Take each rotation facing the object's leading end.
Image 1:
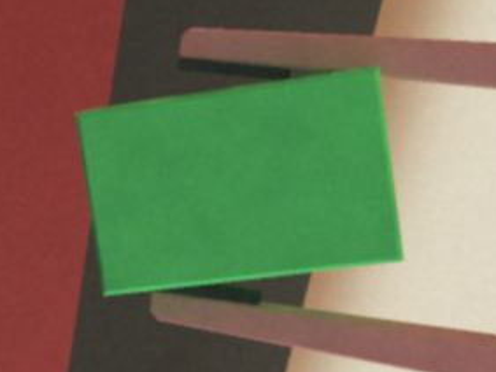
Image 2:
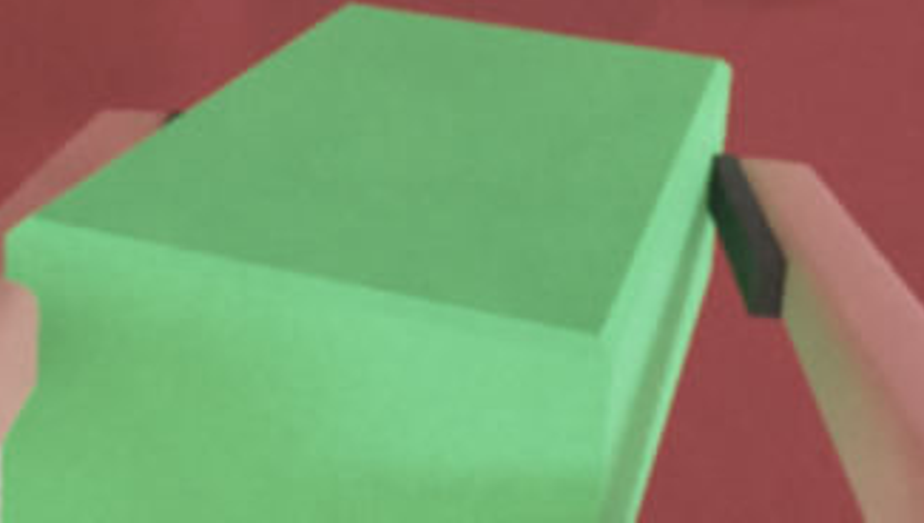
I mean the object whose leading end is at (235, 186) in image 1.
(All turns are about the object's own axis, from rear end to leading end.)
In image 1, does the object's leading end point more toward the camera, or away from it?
Toward
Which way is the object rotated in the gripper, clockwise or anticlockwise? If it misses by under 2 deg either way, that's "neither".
Anticlockwise
